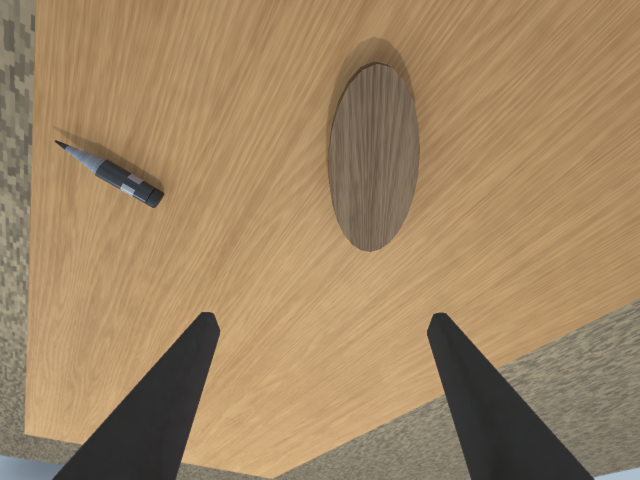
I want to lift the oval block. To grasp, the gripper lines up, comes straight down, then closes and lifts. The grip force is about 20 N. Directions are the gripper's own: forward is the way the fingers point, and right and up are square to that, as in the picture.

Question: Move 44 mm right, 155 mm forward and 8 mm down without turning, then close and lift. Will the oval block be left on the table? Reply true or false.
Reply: false
